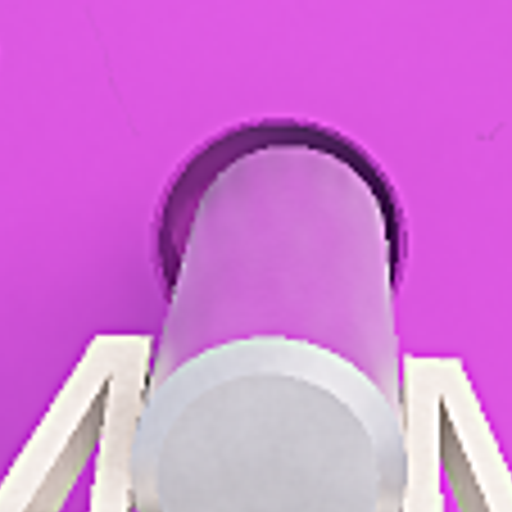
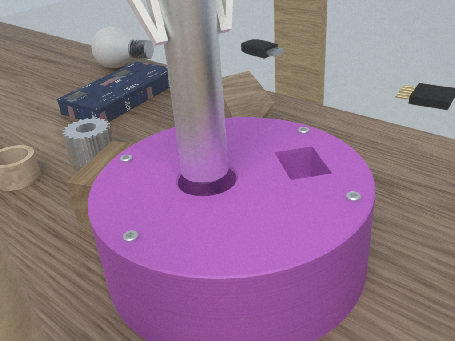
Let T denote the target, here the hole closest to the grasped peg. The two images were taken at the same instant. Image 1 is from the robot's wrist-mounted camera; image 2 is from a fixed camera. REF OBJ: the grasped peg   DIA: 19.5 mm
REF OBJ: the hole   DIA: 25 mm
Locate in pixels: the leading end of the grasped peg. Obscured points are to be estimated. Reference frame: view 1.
[289, 238]
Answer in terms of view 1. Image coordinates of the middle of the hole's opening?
[279, 245]
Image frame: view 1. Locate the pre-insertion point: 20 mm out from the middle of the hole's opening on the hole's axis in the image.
[274, 293]
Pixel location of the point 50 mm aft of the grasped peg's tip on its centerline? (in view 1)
[277, 375]
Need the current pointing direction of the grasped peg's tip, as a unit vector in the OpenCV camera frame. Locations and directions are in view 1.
[0.02, -0.32, 0.95]
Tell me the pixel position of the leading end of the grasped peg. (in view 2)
[205, 173]
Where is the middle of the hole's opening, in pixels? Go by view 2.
[206, 178]
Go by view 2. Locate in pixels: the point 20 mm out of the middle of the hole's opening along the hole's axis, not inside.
[202, 136]
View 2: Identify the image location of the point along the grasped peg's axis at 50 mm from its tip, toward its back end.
[193, 56]
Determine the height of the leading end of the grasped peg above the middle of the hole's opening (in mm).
4 mm
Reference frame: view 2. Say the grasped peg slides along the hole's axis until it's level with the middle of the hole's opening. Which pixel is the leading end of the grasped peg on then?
[206, 180]
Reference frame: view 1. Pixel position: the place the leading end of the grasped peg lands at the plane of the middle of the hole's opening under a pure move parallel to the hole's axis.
[289, 230]
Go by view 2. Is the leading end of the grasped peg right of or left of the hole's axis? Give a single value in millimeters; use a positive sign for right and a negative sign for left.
0
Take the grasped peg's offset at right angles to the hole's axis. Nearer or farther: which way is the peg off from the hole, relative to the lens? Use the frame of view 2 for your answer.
Nearer
